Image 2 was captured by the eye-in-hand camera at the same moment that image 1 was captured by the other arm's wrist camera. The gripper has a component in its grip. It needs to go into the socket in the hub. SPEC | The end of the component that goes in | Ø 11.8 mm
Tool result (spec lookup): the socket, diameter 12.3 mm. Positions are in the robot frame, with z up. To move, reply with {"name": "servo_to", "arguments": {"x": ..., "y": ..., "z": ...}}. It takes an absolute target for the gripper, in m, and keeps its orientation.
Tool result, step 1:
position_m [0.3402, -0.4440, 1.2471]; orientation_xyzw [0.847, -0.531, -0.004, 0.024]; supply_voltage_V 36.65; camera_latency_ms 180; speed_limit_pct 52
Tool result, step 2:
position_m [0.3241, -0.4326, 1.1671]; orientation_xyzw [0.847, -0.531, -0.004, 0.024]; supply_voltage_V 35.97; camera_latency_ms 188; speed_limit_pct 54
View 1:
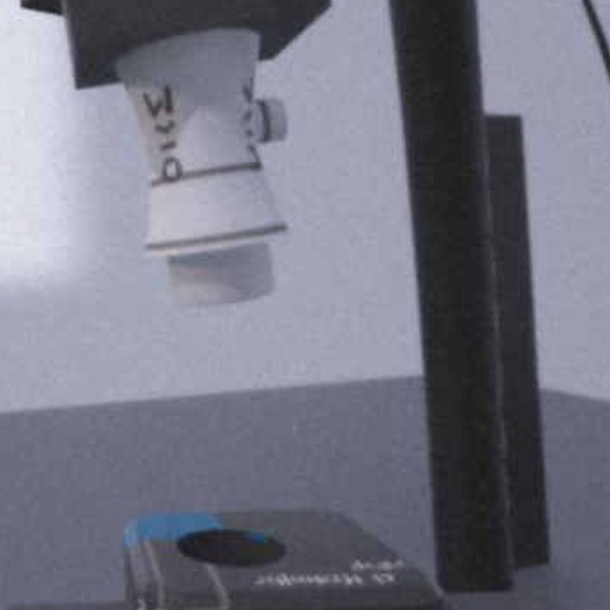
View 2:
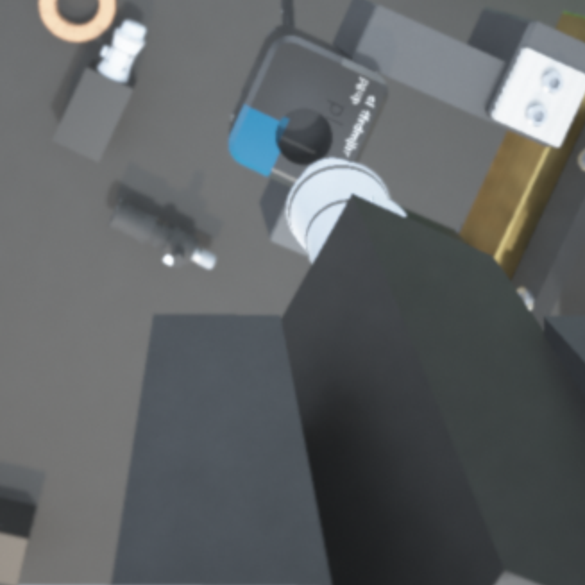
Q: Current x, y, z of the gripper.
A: [0.3241, -0.4326, 1.1671]
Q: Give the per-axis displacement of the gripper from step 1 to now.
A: [-0.0161, 0.0114, -0.0800]
